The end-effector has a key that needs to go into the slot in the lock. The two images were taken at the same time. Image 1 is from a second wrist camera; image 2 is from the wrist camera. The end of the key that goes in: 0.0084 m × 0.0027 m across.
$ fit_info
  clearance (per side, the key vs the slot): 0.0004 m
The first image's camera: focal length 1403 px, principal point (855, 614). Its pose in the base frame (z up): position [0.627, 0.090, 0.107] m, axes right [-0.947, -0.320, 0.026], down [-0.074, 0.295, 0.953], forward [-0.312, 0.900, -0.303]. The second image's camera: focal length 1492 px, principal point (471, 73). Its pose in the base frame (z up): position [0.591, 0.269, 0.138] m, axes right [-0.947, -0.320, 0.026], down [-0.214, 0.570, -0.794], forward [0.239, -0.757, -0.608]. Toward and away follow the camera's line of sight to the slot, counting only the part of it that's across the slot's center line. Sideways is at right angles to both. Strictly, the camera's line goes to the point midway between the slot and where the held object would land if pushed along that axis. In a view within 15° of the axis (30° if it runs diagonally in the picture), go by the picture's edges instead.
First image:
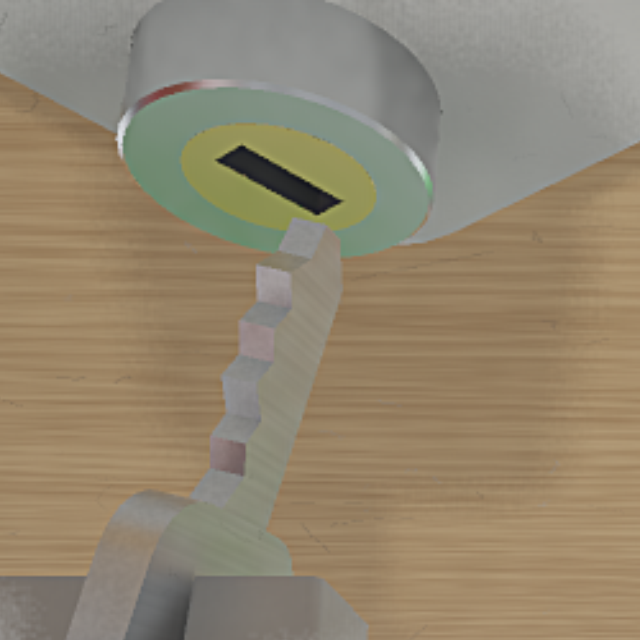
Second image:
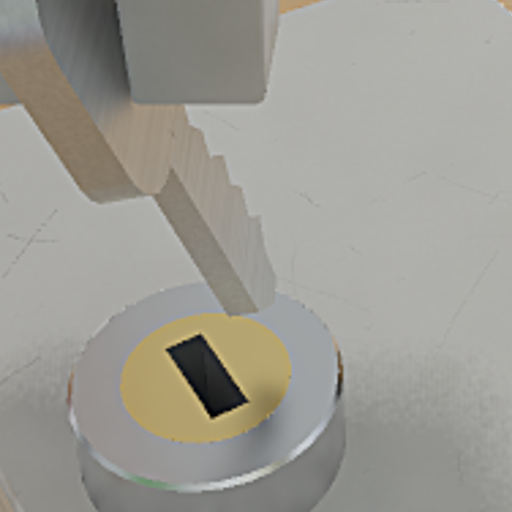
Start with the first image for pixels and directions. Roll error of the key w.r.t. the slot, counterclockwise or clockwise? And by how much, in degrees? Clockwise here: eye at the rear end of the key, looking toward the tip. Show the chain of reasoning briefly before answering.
Across its tip, its midline runs from (300, 224) to (333, 232)
Matched to the slot, that would run from (306, 229) to (326, 227)
So it's rolled about 34° clockwise
Answer: clockwise, 34°
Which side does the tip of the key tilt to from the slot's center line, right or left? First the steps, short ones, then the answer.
Tip at (316, 228)
20 mm back along its center line: (235, 478)
If it were straight, that would be at (291, 472)
The difference has a component of 55.2 px left
At about 15.06 px/mm, that's 55.2 / 15.06 = 3.7 mm
Its rear end leans asin(3.7 / 20) = 11° that way, so its tip points right
Answer: right
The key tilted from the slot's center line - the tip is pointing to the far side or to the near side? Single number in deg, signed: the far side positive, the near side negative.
-14
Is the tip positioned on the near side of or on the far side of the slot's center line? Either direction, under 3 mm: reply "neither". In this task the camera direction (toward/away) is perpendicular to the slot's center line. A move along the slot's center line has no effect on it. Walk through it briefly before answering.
The first image: tip at (316, 228), slot at (280, 181)
The second image: tip at (260, 293), slot at (206, 375)
Let g be the gap along the axis, d the offset away from the first image's camera, and s the offset to the right in the first image
s ≈ 2.9 mm
In the first image it looks 2.9 mm out along the axis: 0.84 g + 0.54 d - 0.01 s = 2.9
In the second image it looks 6.0 mm out along the axis: 0.67 g - 0.6 d - 0.45 s = 6.0
Solving: g = 6.6 mm, d = -4.8 mm
Answer: near side
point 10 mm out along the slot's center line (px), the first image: (268, 292)
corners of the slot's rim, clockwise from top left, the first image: (214, 160), (241, 143), (343, 201), (317, 215)
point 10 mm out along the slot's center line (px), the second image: (196, 292)
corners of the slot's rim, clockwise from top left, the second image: (165, 349), (201, 333), (249, 402), (211, 420)
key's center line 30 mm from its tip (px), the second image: (116, 49)
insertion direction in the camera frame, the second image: [-0.03, 0.79, 0.61]
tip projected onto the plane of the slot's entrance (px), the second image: (265, 346)
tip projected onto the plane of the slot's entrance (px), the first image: (324, 153)
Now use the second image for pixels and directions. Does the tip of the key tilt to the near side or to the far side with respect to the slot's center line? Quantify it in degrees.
far side, 5°
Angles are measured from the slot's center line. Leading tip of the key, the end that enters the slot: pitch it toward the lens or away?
Toward the lens
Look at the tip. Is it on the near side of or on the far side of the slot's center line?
far side
